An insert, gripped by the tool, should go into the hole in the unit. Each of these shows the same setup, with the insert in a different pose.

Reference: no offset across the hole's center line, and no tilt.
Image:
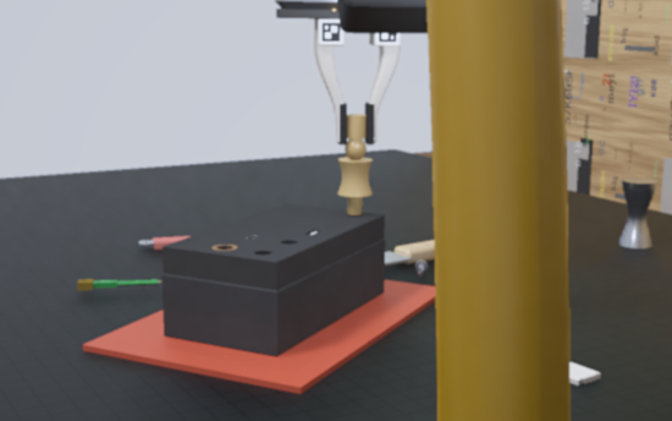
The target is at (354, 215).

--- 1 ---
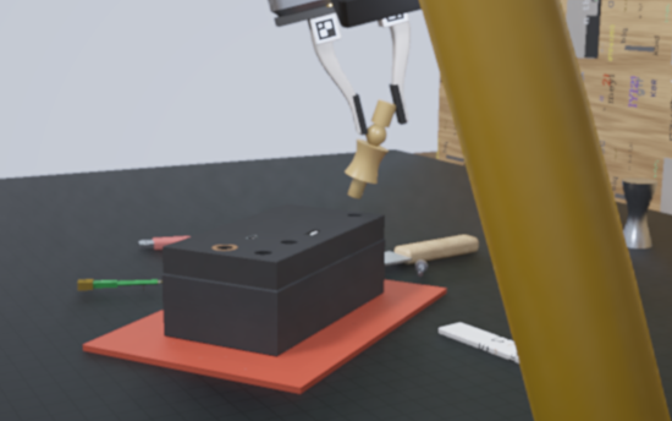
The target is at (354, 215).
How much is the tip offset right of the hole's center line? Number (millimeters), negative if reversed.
-0.5

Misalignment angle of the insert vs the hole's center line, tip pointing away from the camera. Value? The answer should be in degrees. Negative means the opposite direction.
0
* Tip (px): (354, 196)

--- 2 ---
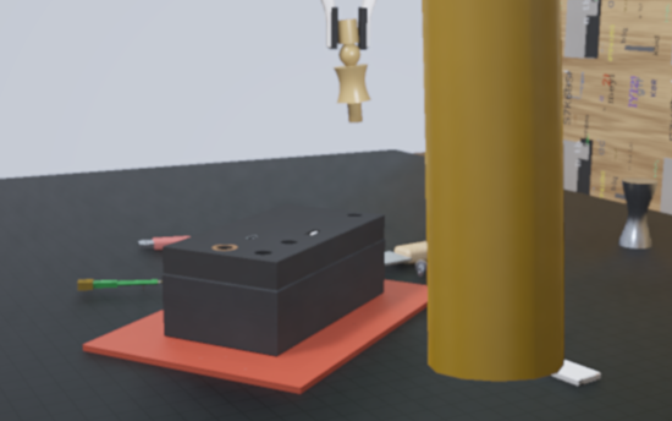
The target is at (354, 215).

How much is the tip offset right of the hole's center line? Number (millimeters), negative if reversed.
0.0

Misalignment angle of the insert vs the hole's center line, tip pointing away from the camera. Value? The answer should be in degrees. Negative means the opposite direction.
+1
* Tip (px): (355, 122)

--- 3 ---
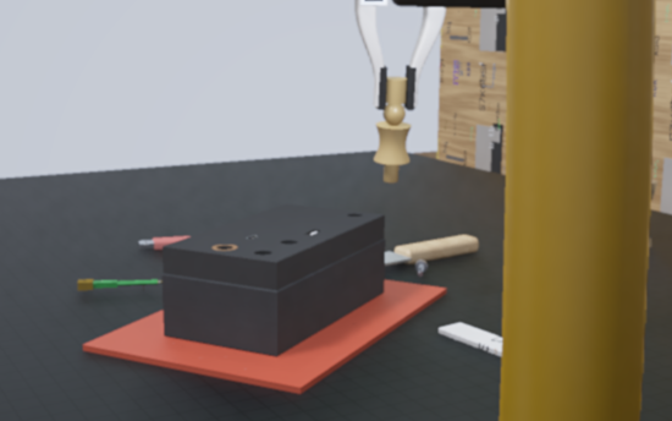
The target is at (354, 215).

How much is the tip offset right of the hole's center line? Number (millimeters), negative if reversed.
+23.7

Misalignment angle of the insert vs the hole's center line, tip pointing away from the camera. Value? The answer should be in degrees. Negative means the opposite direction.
+6
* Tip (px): (390, 180)

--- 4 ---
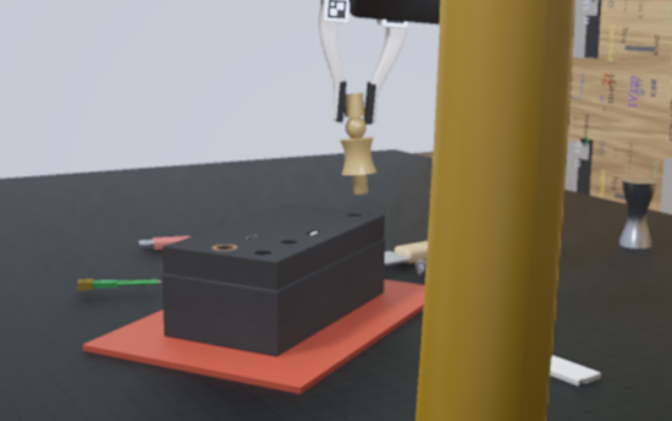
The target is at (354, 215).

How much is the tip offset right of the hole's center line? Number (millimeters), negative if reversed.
+4.0

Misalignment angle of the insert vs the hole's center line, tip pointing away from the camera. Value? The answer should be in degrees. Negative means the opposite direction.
-3
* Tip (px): (360, 193)

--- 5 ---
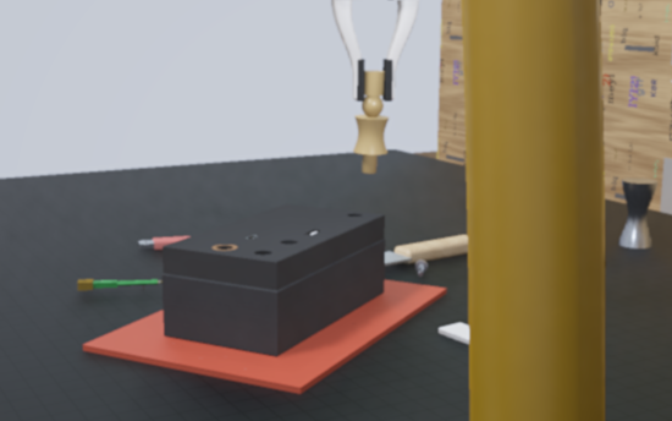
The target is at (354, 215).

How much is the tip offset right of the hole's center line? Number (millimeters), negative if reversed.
+9.4

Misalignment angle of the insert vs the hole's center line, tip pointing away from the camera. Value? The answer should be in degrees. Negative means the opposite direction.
+2
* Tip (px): (369, 172)

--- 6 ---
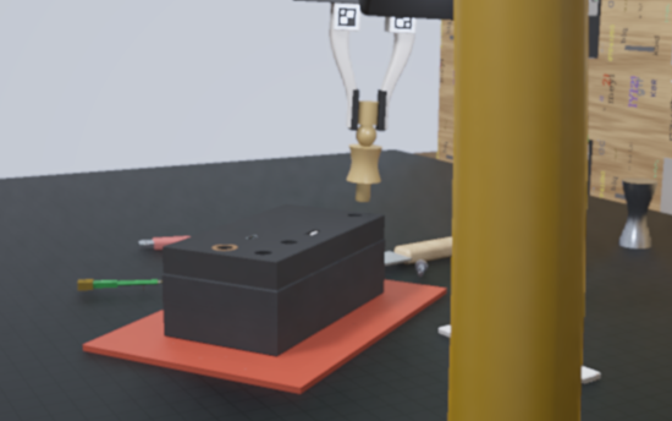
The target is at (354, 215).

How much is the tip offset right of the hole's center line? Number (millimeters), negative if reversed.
+5.3

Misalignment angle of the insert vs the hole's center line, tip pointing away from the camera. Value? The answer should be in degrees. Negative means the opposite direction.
0
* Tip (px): (362, 200)

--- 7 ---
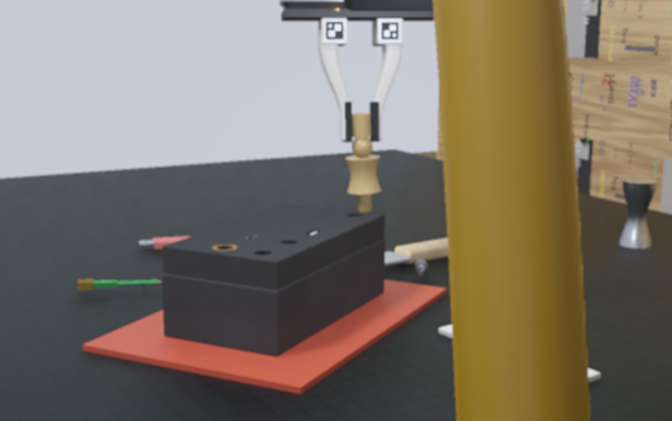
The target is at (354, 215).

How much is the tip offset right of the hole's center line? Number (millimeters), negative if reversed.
+7.2

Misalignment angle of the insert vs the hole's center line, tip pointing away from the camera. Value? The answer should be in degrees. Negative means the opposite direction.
0
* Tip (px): (365, 210)
